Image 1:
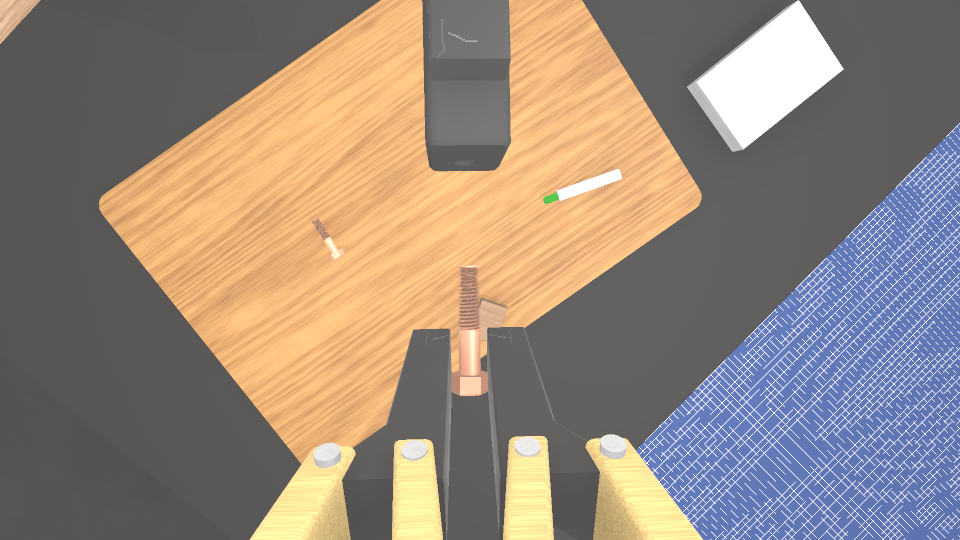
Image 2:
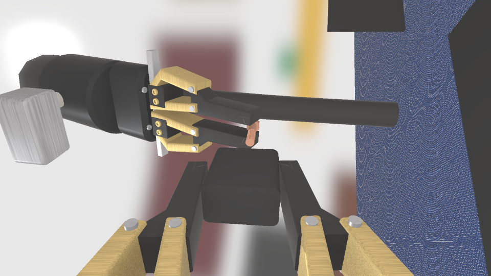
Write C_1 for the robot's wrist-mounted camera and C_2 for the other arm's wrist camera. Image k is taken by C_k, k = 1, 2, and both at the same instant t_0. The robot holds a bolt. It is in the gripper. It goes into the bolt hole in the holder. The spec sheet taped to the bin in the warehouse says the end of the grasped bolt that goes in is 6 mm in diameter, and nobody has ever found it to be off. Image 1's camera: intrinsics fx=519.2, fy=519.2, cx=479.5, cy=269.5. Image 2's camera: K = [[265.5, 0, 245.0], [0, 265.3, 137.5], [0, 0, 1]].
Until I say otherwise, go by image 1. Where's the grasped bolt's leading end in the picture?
x=468, y=265
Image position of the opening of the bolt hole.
x=466, y=162
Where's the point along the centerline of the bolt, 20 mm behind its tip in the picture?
x=469, y=340
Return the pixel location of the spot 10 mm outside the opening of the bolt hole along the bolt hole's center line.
x=467, y=199
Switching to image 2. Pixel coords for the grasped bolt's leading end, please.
x=249, y=142
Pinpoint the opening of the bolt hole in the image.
x=254, y=164
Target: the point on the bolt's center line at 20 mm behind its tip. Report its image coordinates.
x=252, y=130
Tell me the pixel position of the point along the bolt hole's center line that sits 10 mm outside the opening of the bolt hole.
x=255, y=156
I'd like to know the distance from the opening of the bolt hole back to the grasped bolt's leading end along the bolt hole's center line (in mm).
28.3
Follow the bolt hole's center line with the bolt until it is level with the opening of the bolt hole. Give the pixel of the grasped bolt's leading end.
x=246, y=163
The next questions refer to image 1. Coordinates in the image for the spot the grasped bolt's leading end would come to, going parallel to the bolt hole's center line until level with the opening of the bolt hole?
x=466, y=159
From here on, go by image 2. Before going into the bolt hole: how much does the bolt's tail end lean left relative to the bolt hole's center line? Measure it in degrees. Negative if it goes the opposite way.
0
